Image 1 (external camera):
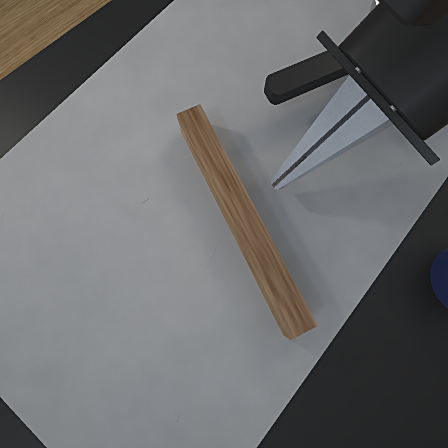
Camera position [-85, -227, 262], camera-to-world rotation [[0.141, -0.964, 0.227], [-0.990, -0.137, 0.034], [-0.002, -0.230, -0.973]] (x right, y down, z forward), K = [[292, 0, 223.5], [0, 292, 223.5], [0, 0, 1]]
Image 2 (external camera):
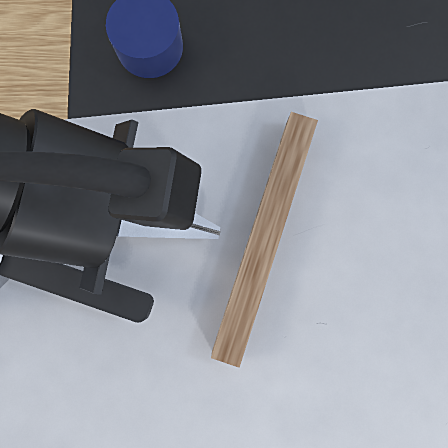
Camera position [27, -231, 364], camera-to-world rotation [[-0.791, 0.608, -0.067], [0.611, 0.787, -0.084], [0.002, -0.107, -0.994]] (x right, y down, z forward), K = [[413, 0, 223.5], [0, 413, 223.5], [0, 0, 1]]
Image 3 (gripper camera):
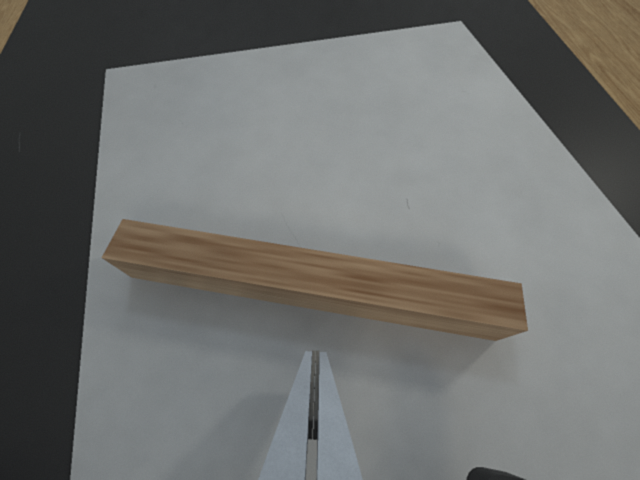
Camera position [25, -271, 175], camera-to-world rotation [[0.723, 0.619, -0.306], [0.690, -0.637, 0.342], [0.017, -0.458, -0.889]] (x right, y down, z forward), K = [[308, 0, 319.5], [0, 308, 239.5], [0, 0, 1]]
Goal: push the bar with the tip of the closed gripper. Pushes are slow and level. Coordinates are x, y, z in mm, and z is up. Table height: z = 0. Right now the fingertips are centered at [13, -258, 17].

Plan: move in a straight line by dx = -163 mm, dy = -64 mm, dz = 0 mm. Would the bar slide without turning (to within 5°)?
Yes.

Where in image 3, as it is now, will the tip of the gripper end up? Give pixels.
[32, 235]
